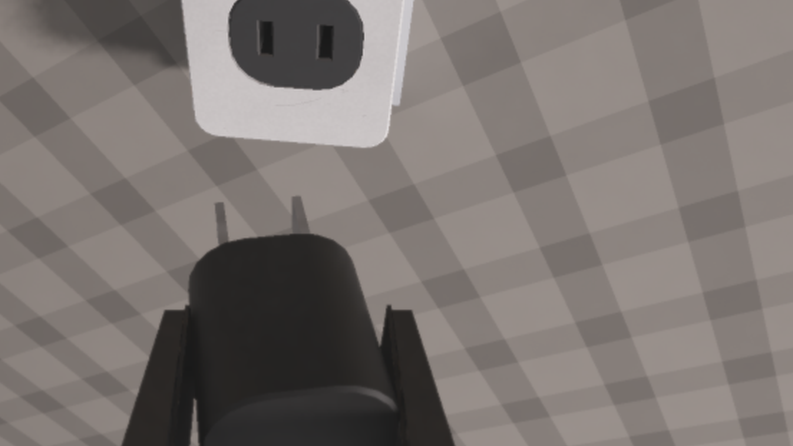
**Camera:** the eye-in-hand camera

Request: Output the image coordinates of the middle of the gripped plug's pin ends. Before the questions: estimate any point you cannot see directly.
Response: (258, 213)
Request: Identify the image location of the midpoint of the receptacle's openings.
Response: (295, 40)
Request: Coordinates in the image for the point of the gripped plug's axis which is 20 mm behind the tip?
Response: (273, 293)
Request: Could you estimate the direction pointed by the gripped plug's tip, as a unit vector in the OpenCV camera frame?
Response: [-0.14, -0.69, 0.71]
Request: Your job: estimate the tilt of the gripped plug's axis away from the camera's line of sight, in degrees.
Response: 37
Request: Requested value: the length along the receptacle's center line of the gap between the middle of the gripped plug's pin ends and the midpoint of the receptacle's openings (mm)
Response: 53
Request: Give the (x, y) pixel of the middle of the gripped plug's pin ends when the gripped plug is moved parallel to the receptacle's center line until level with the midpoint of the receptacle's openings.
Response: (296, 42)
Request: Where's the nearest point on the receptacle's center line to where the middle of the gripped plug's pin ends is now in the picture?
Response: (256, 212)
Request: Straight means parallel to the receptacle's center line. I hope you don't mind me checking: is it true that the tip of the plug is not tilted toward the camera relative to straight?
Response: Yes
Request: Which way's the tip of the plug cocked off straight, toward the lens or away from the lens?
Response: Away
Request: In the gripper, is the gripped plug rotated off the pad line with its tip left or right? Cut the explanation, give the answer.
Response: Left
